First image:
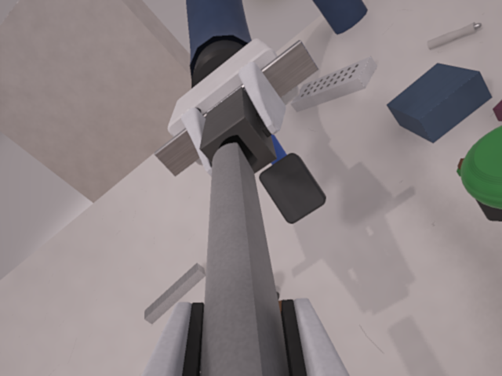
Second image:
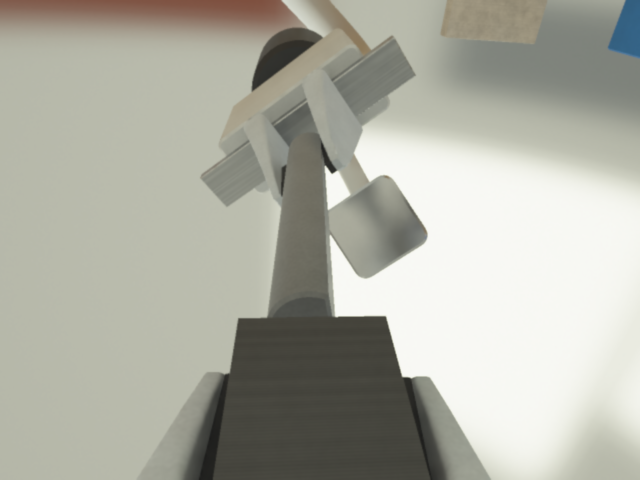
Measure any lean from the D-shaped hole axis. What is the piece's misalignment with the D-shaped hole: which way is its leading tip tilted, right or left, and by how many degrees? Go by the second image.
Left, 2 degrees
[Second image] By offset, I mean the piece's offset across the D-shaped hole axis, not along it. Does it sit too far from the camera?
Yes.
